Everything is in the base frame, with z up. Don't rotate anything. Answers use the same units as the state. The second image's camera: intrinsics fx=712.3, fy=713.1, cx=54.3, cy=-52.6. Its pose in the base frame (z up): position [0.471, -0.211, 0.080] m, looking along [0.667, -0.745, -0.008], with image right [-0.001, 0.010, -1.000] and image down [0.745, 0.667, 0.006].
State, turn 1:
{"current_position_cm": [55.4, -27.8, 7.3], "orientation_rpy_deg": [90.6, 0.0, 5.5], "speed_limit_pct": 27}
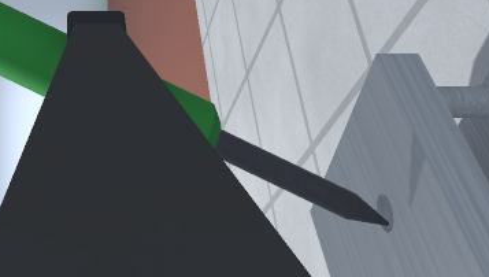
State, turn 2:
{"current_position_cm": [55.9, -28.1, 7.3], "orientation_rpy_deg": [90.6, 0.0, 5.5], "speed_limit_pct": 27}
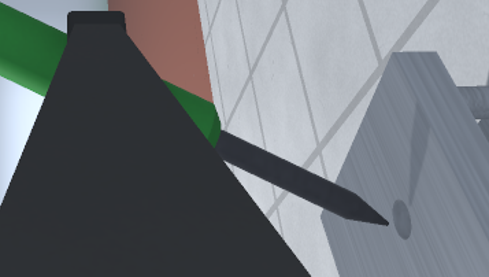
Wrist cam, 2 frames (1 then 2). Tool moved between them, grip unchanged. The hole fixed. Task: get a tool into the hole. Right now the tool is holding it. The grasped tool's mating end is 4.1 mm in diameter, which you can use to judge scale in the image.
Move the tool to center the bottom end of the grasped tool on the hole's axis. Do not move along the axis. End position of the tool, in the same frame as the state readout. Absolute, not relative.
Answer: [56.0, -28.2, 7.3]
